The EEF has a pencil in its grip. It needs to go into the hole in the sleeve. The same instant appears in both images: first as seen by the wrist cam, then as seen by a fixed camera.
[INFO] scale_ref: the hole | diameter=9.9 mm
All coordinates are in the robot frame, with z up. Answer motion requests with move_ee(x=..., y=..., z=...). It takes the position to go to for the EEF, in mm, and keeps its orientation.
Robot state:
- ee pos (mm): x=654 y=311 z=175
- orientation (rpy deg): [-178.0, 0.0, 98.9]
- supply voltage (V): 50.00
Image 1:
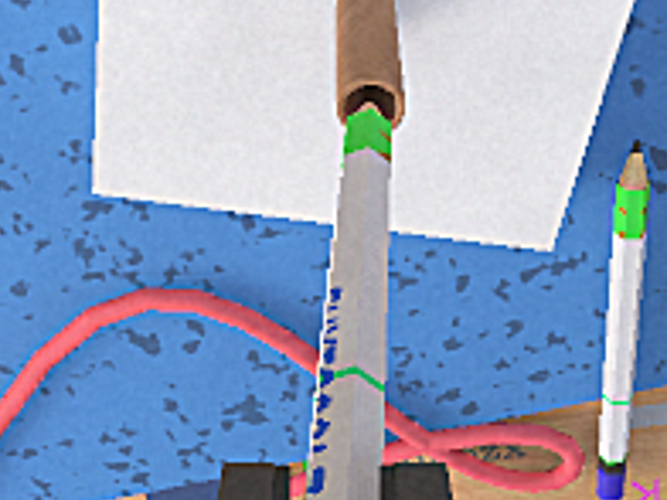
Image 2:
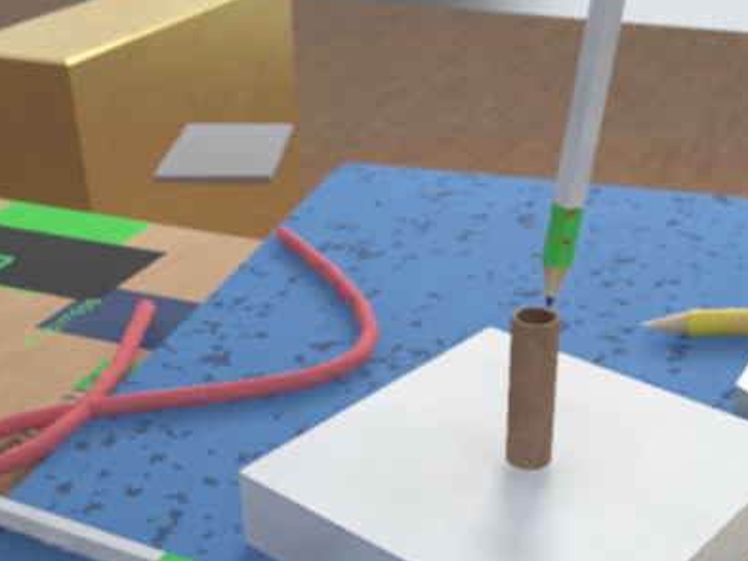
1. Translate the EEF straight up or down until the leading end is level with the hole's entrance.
move_ee(x=654, y=311, z=172)
